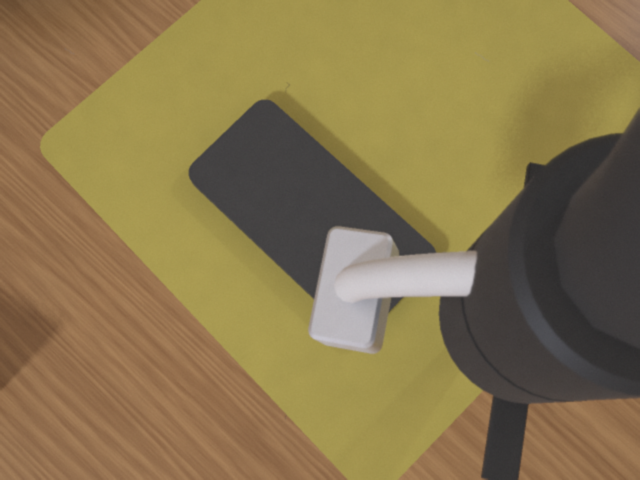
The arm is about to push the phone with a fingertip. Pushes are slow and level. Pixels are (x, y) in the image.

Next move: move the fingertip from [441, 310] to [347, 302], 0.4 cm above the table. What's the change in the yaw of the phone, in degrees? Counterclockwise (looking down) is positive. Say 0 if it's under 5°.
-15
